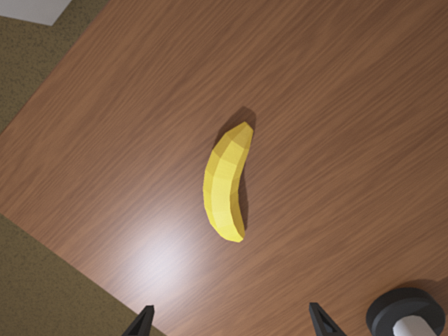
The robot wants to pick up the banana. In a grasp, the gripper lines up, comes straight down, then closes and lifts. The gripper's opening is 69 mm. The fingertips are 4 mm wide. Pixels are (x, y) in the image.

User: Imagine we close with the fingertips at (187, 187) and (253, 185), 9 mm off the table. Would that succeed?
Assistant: Yes
